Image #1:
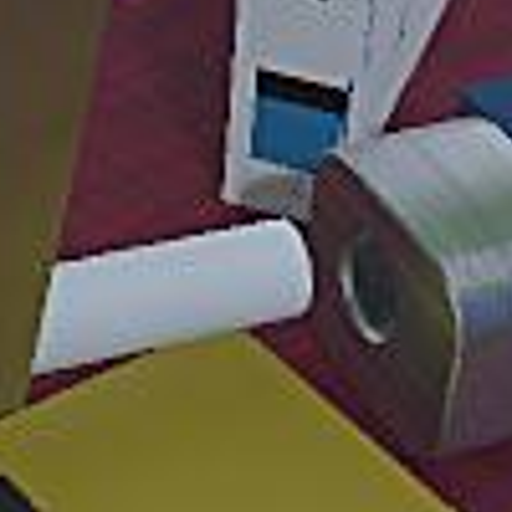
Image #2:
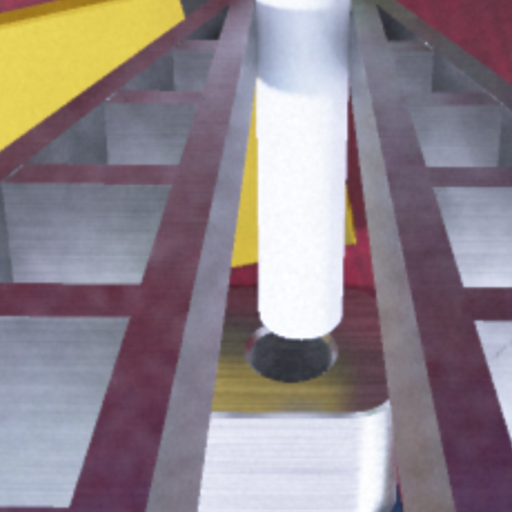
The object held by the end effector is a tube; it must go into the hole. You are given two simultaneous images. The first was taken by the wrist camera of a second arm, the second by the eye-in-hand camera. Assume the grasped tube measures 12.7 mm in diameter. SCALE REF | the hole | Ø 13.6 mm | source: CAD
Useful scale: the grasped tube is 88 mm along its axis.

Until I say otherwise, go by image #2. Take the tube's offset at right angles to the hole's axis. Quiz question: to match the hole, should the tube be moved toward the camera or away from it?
Away from it
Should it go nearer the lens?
No
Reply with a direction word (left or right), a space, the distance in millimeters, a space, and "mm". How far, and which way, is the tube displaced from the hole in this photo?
right 1.6 mm
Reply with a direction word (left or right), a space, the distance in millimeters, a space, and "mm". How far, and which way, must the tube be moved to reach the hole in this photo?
left 1.6 mm
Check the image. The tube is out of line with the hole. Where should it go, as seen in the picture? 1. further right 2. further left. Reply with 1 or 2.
2
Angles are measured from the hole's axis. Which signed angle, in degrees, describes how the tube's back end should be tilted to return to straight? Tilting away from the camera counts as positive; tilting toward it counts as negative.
+2°
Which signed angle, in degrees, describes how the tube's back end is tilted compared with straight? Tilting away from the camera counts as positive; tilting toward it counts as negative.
-2°
